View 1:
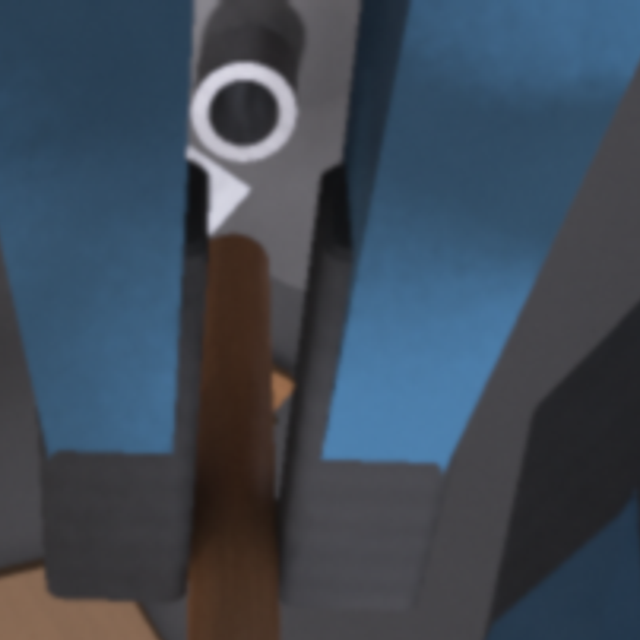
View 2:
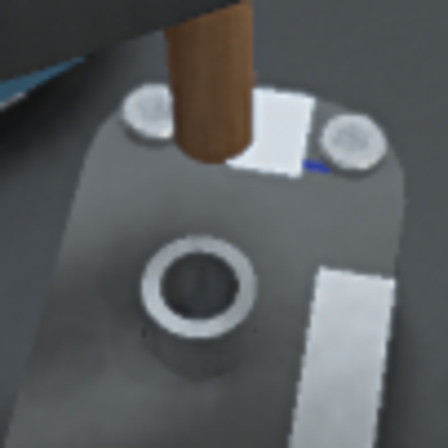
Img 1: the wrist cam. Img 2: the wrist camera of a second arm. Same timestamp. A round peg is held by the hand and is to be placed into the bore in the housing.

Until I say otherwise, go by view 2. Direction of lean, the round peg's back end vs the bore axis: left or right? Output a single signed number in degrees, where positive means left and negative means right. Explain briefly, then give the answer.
Tip at (214, 135)
10 mm back along its center line: (209, 47)
If it were straight, that would be at (212, 52)
The difference has a component of 3.2 px left
At about 13.64 px/mm, that's 3.2 / 13.64 = 0.2 mm
Its back end leans asin(0.2 / 10) = 1° that way, so its tip points right
=> 1
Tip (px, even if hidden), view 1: (231, 262)
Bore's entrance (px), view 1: (243, 113)
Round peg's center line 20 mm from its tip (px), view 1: (232, 421)
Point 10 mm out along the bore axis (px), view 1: (238, 176)
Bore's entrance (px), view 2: (199, 285)
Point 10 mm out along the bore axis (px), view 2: (196, 217)
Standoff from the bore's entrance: 20.0 mm
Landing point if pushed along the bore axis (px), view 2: (217, 278)
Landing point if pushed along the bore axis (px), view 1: (242, 130)
